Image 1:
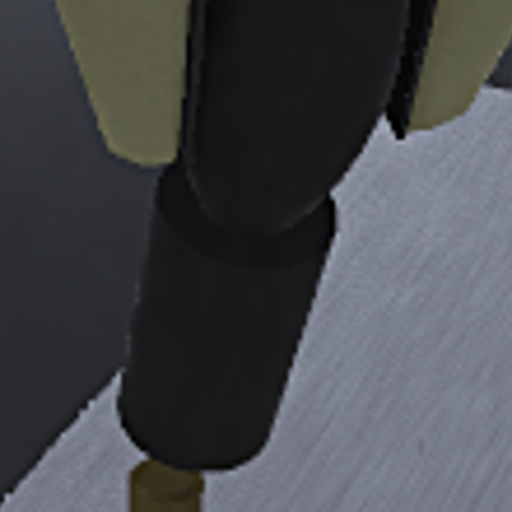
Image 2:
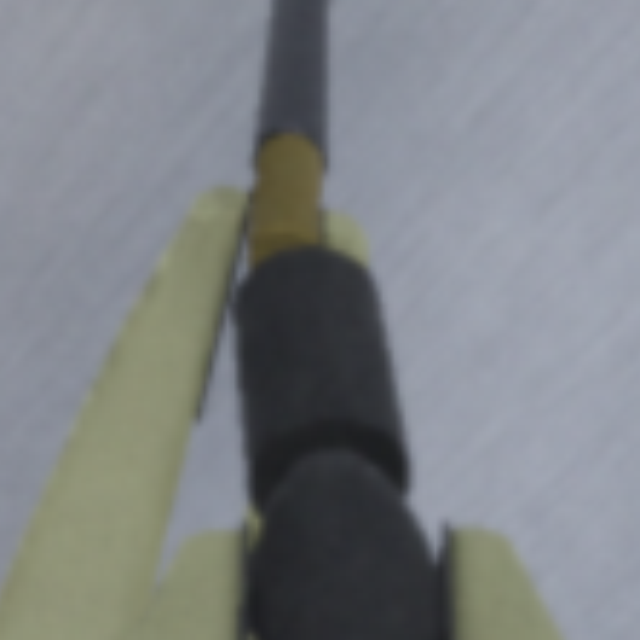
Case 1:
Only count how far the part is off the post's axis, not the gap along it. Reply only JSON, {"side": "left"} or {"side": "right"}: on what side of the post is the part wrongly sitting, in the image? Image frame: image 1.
{"side": "right"}

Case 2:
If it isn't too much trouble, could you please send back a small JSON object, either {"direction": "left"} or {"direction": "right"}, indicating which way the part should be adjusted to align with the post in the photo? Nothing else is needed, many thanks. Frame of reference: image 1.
{"direction": "left"}

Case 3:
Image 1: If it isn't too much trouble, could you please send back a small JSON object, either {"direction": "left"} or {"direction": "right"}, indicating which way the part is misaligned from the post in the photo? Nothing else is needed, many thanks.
{"direction": "right"}

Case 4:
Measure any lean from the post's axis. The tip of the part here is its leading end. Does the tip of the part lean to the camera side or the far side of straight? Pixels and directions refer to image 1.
It leans to the far side, by 12°.

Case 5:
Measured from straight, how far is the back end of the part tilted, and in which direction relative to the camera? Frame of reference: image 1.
12°, toward the camera

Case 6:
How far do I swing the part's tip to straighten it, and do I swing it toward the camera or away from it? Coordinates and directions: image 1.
12°, toward the camera

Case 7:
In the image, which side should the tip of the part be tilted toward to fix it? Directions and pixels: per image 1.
Right
